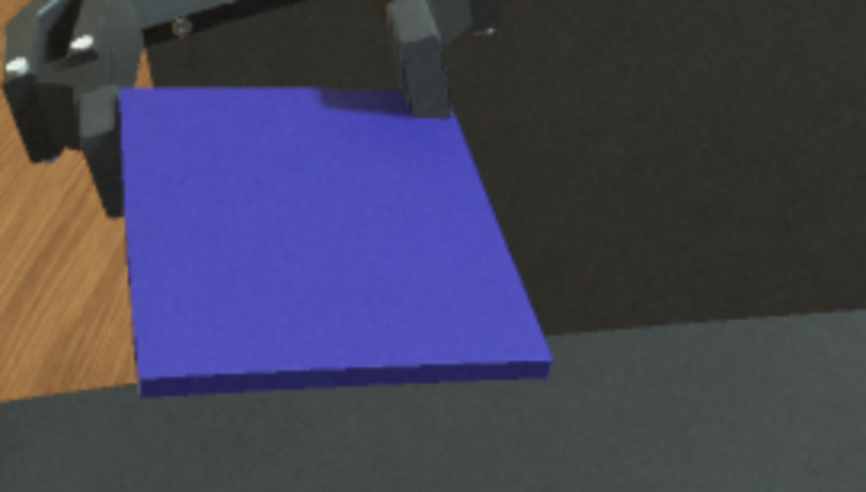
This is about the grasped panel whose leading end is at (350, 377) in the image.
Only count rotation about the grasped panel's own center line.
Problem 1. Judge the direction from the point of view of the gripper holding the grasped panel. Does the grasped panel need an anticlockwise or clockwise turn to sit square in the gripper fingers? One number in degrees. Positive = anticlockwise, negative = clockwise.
-19
